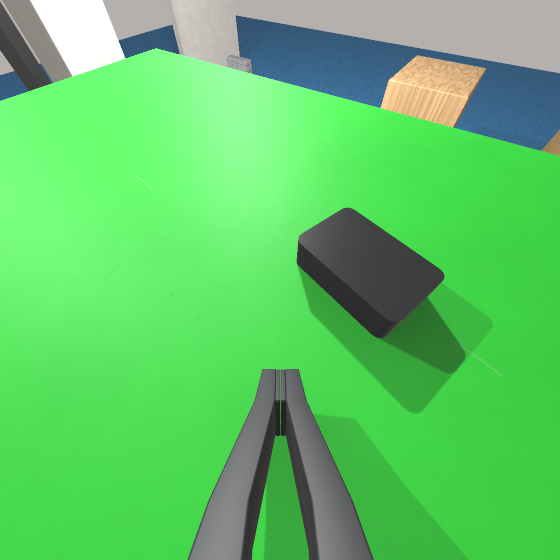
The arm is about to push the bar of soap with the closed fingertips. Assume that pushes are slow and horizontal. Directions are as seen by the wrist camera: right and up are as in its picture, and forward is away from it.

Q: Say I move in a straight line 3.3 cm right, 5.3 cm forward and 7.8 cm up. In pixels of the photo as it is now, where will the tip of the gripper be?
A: (326, 245)

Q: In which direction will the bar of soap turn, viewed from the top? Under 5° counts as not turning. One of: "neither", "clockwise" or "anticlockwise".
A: clockwise
